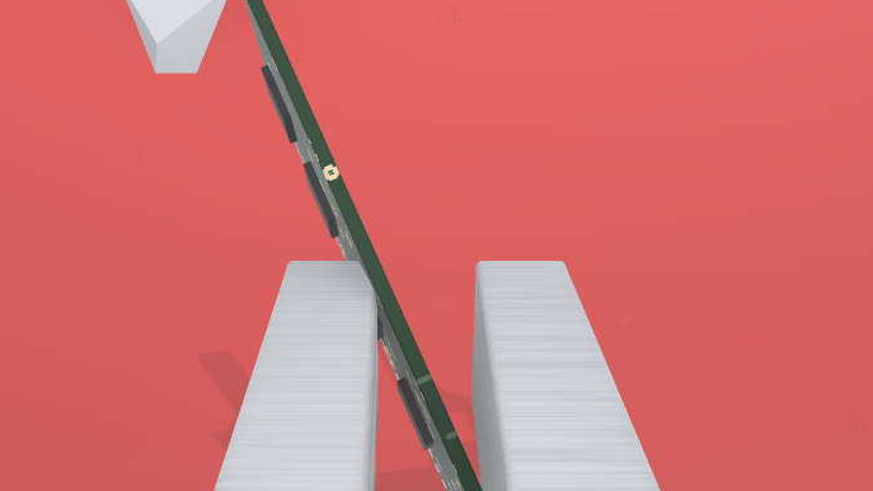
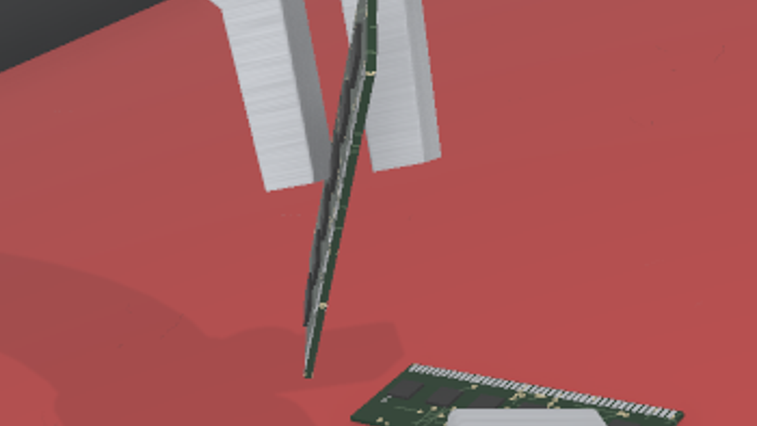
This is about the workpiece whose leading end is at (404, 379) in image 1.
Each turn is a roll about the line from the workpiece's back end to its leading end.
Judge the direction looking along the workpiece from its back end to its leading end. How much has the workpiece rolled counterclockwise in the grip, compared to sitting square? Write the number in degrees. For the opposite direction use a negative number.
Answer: 24

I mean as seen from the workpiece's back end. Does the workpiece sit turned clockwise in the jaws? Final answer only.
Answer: no

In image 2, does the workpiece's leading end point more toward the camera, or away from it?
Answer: toward

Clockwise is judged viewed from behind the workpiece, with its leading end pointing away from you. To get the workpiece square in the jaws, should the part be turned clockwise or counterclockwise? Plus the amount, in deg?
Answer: clockwise, 24°

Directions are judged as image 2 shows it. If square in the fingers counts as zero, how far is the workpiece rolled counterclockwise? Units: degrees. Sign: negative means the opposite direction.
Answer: -24
